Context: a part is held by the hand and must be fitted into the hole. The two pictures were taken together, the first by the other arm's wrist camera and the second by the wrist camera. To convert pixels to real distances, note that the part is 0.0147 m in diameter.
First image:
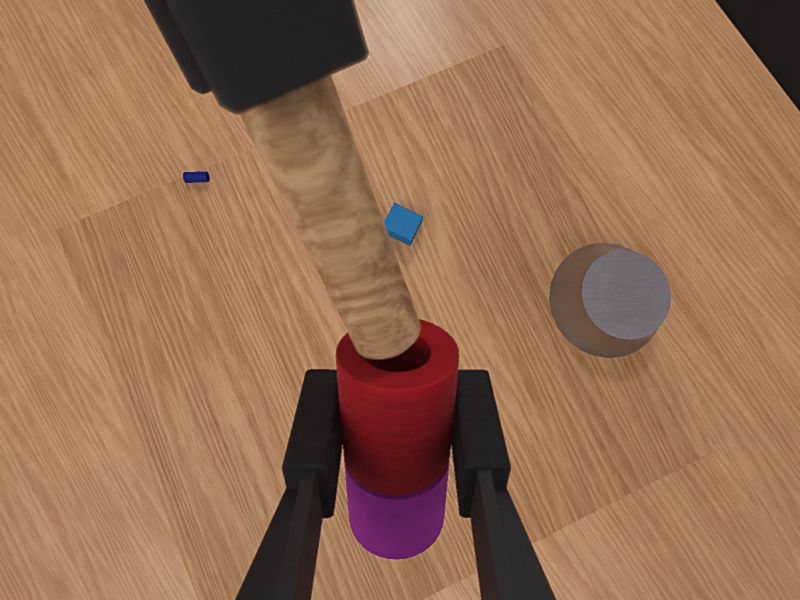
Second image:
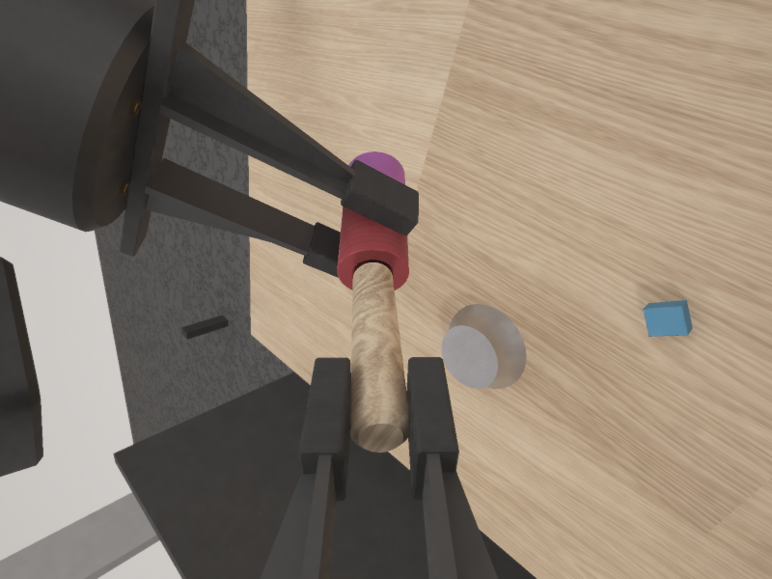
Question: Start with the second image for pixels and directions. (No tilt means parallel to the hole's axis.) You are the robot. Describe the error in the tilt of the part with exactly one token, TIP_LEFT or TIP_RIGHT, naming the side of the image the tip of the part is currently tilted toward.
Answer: TIP_LEFT
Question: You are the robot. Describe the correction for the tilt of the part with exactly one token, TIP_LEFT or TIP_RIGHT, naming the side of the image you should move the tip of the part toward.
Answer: TIP_RIGHT
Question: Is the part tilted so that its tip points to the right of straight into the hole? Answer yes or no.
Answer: no
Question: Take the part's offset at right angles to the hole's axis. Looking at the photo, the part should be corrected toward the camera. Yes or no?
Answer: No
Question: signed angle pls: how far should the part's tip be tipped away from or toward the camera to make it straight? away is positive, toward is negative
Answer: -18°
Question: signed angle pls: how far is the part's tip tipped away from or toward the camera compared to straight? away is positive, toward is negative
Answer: +18°
